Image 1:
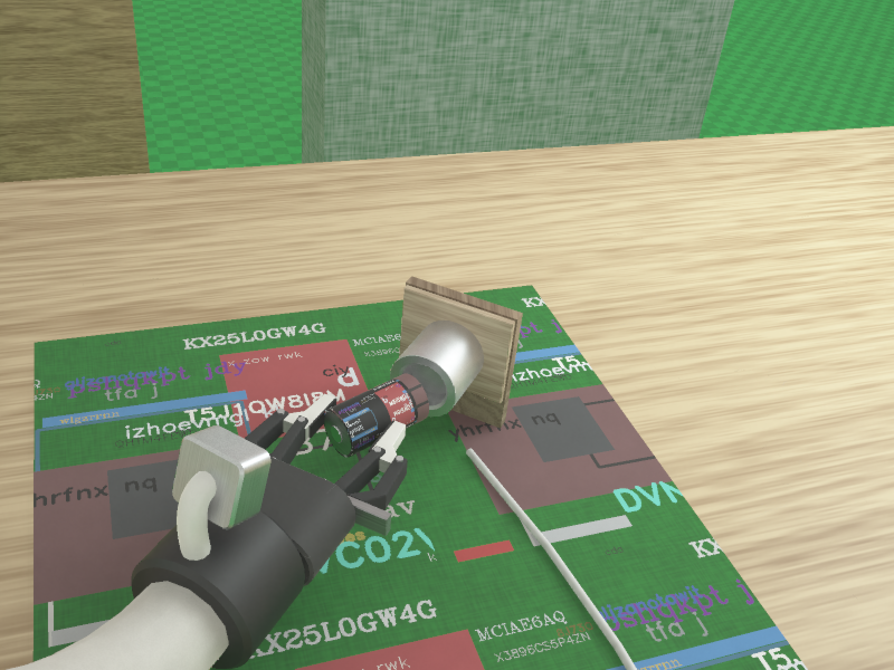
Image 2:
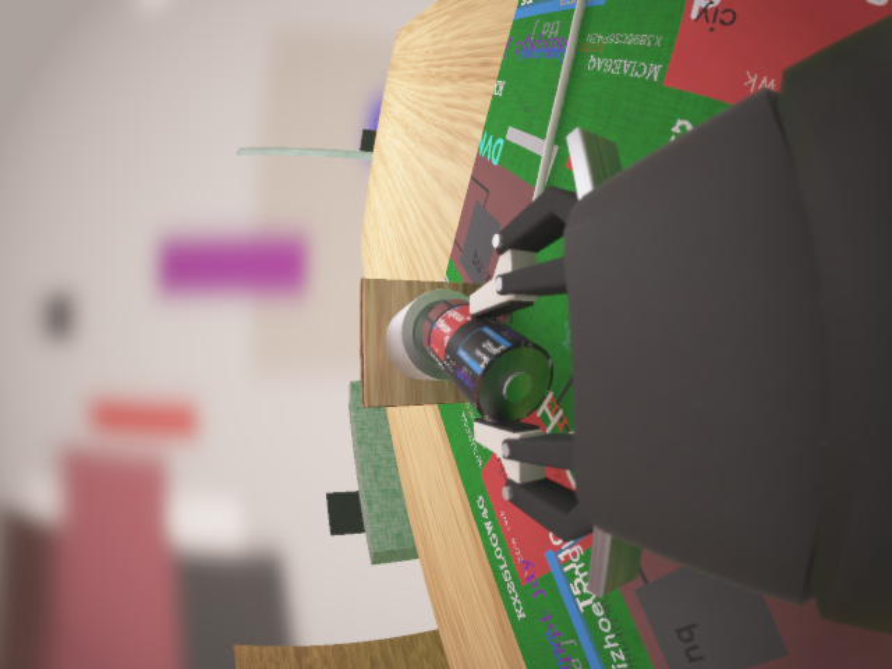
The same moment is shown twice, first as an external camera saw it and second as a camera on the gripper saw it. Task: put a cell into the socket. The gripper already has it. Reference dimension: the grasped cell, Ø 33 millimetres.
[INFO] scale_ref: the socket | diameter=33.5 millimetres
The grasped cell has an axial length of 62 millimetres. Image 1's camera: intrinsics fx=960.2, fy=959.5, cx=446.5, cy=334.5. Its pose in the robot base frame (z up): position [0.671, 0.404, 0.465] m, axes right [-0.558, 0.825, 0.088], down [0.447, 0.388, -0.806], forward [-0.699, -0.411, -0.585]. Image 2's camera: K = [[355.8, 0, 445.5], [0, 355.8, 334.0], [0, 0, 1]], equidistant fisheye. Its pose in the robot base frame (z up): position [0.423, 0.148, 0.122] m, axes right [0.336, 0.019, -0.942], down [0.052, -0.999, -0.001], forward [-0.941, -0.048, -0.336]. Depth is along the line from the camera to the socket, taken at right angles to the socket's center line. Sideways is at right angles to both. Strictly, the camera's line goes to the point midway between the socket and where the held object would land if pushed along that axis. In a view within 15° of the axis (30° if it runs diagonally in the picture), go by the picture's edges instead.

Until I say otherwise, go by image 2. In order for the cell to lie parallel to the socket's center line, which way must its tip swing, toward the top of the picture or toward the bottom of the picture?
down
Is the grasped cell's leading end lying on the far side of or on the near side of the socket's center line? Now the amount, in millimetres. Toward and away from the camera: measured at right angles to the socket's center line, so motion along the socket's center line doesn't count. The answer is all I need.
0.8 mm to the near side
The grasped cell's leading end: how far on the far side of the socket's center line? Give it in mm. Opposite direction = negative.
-0.8
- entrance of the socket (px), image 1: [422, 386]
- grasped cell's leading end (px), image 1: [414, 396]
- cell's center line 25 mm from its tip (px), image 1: [383, 411]
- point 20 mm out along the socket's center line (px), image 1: [408, 403]
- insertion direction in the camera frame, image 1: [0.42, -0.50, 0.75]
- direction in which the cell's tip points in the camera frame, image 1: [0.77, -0.35, 0.53]
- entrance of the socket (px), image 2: [446, 334]
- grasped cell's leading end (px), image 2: [453, 330]
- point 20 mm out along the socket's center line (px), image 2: [460, 329]
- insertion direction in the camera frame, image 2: [-0.33, 0.10, 0.94]
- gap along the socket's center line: 13.0 mm
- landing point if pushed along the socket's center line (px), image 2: [444, 333]
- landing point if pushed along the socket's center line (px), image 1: [422, 385]
